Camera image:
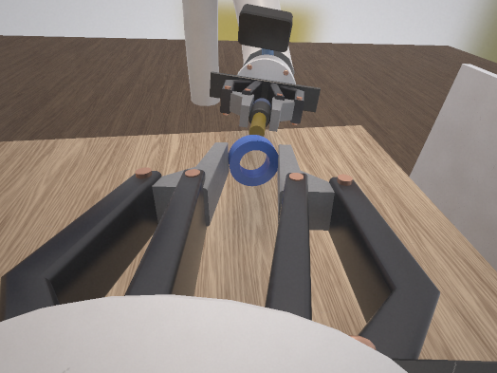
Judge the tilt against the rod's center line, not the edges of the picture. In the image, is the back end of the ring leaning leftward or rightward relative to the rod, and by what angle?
Rightward, 14°
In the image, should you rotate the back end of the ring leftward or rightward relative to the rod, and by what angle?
Leftward, 14°
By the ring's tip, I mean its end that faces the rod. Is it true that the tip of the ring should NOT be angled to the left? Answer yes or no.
yes
